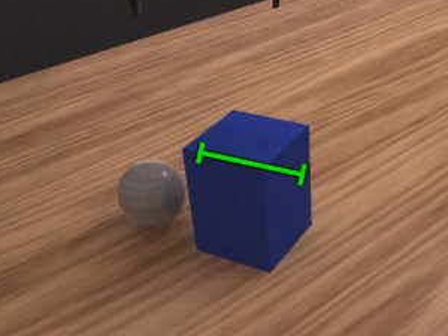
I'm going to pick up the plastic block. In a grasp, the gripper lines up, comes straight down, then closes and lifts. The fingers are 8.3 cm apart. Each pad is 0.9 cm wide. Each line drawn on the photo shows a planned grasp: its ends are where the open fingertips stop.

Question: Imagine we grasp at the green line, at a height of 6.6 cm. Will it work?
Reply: Yes.
